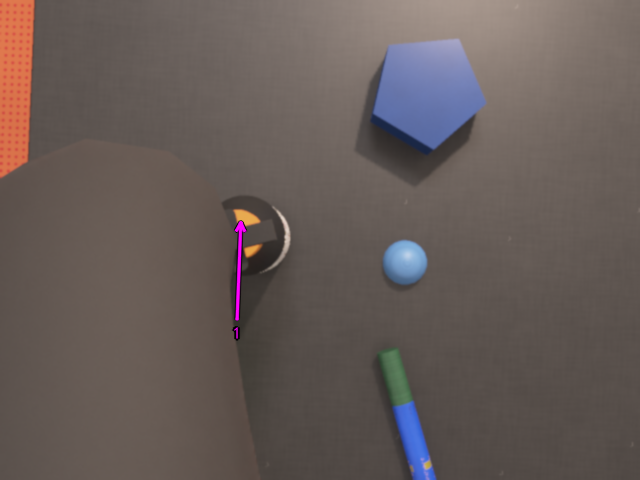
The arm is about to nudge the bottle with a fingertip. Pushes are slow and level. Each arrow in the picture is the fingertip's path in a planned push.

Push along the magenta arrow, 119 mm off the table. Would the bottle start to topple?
Yes.
